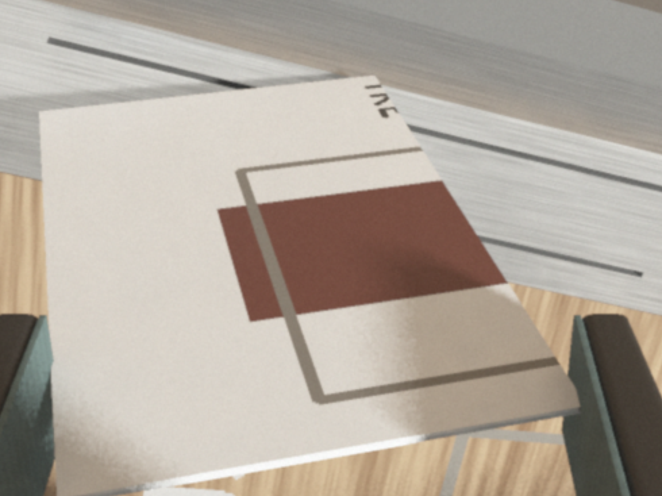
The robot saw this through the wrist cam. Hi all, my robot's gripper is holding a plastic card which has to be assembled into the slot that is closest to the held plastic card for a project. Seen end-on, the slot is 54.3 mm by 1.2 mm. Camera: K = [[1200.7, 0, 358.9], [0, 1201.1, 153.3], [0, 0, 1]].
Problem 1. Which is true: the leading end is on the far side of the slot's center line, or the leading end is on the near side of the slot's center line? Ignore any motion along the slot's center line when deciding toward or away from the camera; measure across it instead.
Near side
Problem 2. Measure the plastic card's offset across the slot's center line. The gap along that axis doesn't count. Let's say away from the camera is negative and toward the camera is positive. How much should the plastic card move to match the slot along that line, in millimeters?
-1.0 mm
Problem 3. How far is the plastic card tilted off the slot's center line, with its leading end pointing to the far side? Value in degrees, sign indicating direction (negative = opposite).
1
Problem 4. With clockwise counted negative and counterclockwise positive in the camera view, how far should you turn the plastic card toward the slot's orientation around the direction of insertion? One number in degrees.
-18°
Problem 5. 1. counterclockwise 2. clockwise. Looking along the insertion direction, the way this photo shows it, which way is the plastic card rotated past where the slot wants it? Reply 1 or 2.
1
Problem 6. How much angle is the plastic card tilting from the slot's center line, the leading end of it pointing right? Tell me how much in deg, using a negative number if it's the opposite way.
-9
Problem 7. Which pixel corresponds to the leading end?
[212, 95]
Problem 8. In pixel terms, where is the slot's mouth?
[211, 79]
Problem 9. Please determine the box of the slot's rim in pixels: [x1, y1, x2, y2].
[53, 38, 360, 118]
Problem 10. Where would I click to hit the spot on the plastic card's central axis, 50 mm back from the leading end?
[269, 261]
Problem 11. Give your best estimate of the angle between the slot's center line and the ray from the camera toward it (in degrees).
25°
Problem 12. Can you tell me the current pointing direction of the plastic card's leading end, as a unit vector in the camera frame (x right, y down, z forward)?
[-0.25, -0.46, 0.85]
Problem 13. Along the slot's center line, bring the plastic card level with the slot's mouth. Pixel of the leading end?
[213, 74]
